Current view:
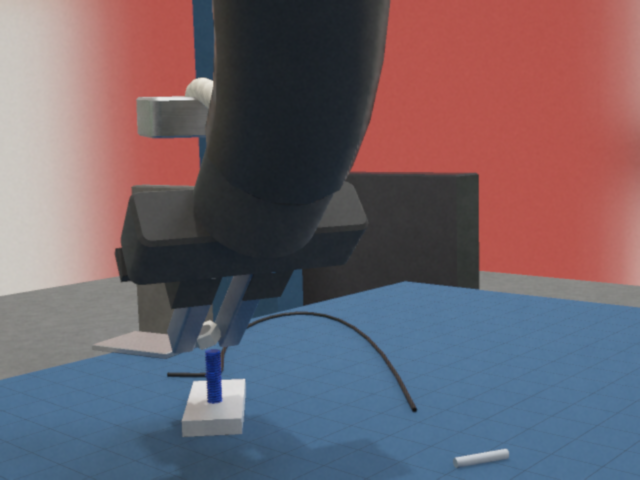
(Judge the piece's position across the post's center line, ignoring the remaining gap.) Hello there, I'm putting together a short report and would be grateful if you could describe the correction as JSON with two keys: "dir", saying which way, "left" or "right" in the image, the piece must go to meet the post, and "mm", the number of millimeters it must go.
{"dir": "right", "mm": 2.1}
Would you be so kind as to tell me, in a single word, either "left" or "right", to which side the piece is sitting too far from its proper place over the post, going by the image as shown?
left
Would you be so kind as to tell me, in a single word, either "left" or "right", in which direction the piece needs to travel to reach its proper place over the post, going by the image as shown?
right
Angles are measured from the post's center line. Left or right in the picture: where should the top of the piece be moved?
Right
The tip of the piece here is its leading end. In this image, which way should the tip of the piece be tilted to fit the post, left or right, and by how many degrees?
Left, 22 degrees
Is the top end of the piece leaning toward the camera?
Yes
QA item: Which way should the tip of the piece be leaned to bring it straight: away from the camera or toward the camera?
The tip should be leaned 20° toward the camera.
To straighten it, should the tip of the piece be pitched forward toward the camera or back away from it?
The tip should be pitched forward toward the camera.
